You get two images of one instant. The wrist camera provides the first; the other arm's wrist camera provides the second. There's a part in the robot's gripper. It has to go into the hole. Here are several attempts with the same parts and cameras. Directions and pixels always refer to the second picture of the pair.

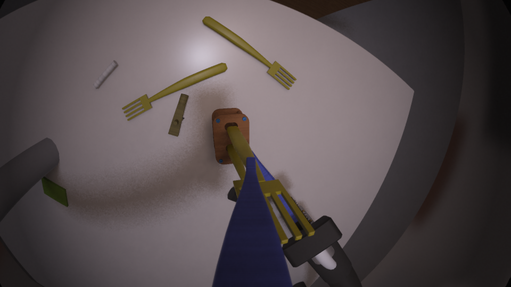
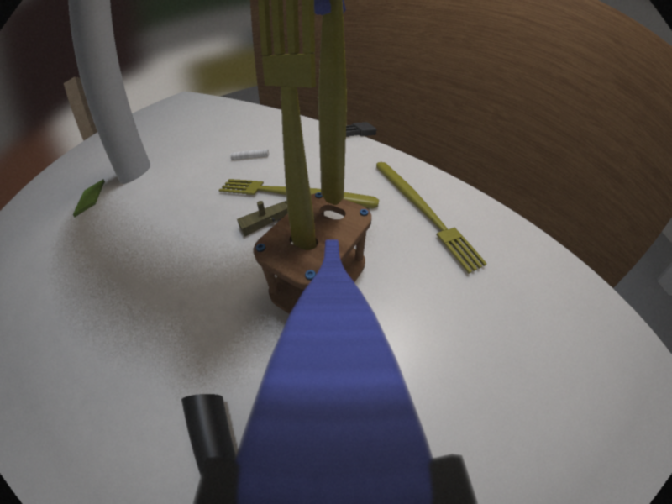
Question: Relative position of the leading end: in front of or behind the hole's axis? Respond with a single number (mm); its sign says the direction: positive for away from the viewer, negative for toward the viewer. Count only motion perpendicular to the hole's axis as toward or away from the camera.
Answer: 0.0
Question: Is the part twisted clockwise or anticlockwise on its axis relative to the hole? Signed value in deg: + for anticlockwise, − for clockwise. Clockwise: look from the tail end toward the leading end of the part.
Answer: 0
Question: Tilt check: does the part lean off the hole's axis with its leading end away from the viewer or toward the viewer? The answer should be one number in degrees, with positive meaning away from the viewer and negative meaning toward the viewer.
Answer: 0
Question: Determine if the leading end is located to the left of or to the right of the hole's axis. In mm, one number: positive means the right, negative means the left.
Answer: 0.0
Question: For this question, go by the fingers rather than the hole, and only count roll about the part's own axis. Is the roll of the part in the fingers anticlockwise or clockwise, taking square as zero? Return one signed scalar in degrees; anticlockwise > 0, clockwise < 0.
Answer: 0
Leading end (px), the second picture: (332, 201)

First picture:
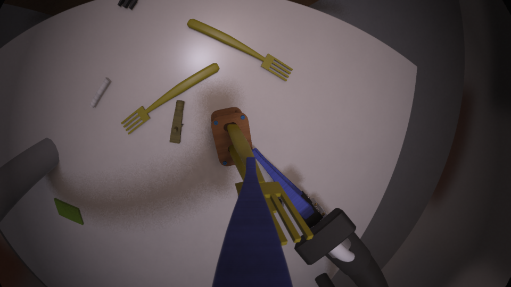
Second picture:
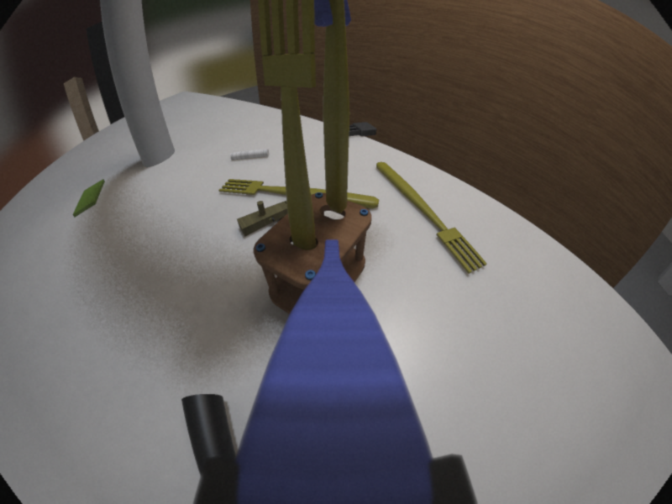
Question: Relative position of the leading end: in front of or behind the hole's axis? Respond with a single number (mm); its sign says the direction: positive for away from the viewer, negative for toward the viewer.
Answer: -0.4
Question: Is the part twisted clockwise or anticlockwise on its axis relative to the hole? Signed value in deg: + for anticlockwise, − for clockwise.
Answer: -14
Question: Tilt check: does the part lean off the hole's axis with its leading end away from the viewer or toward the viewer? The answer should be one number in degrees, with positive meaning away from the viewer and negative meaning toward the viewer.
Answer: 2
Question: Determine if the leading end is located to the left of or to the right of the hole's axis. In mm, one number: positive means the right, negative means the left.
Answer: 2.0
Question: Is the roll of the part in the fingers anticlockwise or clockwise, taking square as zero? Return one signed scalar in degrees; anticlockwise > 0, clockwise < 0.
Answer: -6
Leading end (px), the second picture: (336, 209)

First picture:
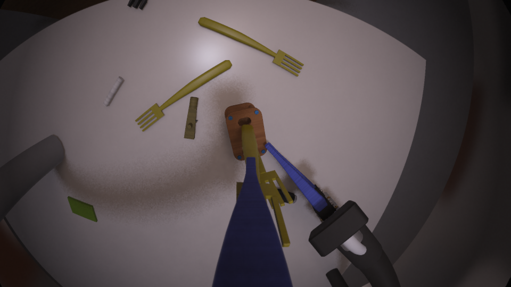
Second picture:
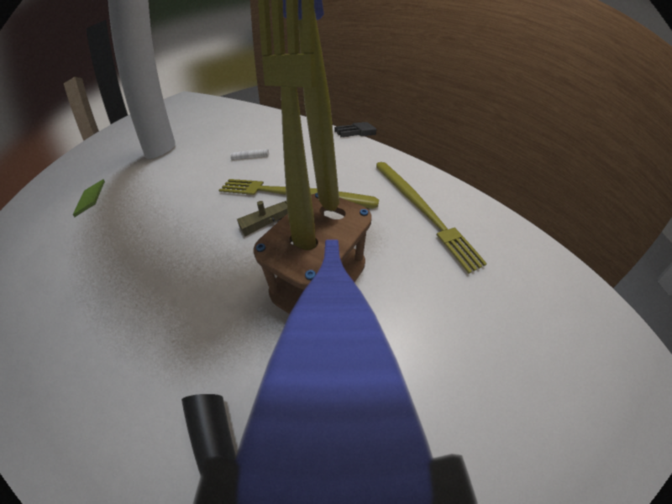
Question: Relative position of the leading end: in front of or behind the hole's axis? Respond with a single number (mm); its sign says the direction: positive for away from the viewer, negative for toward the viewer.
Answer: -3.9
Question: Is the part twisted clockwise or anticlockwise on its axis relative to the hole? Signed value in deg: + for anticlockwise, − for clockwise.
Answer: -16
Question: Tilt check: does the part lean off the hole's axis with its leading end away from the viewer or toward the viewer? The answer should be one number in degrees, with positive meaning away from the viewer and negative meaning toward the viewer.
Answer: -4
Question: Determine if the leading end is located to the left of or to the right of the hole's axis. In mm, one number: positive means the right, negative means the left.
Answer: -1.3
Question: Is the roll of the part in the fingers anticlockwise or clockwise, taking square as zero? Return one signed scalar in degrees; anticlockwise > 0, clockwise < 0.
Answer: -6
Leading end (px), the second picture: (329, 207)

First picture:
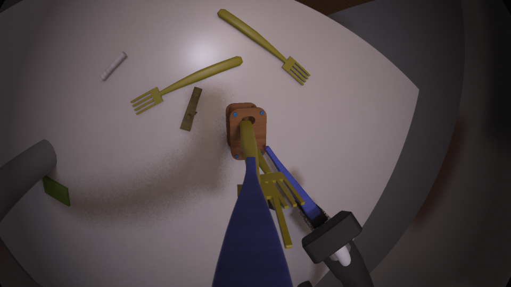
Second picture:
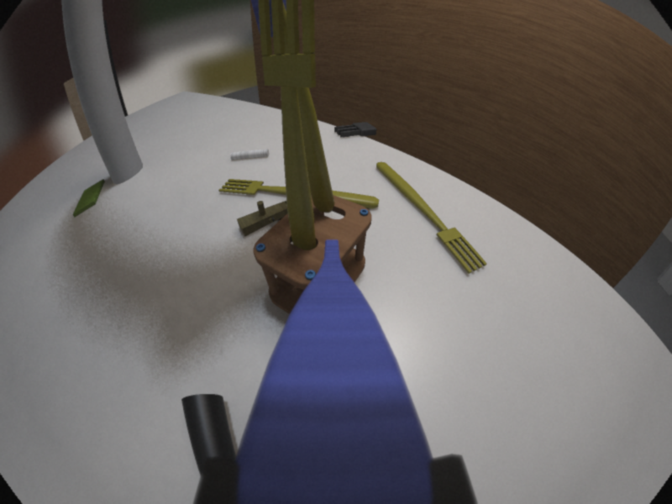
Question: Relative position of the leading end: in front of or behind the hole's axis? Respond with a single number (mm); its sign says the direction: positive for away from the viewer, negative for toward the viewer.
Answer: 0.6
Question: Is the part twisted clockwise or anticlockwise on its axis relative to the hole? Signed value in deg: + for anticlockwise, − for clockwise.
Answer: 0
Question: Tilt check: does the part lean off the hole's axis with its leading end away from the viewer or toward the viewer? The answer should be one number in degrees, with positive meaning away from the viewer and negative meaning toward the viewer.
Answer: -2
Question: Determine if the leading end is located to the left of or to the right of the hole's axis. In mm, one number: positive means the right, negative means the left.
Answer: -3.5
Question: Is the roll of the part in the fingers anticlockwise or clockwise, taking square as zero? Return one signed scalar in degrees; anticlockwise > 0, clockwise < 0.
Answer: 0
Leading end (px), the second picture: (325, 210)

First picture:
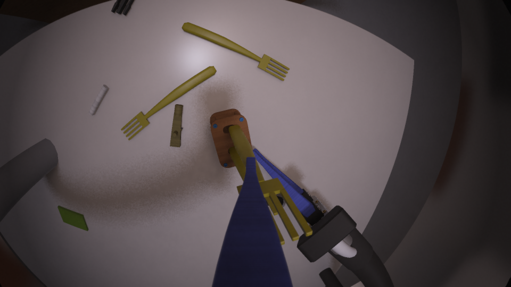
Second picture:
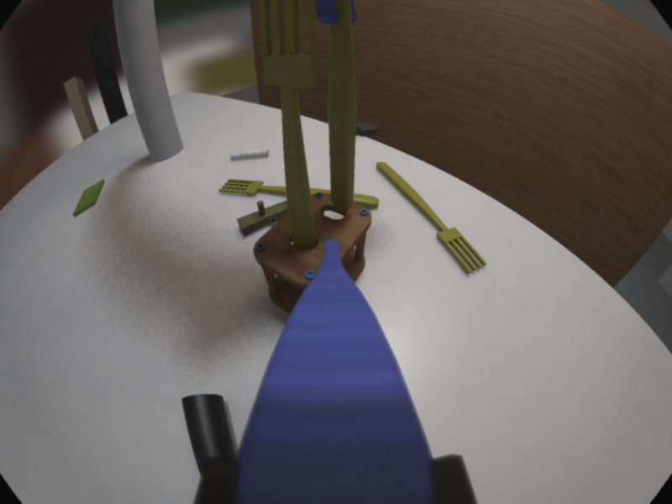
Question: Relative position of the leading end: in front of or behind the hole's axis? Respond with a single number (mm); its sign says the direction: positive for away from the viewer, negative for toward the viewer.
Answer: -0.8
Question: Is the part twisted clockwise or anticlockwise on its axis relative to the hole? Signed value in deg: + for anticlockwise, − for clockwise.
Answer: -3
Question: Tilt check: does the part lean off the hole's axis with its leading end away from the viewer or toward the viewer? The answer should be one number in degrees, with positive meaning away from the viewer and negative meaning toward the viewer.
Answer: -1
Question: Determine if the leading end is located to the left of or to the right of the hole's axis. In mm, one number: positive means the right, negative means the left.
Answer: 4.8
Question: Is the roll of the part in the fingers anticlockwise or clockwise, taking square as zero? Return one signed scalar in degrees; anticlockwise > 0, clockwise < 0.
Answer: 8
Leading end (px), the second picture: (342, 208)
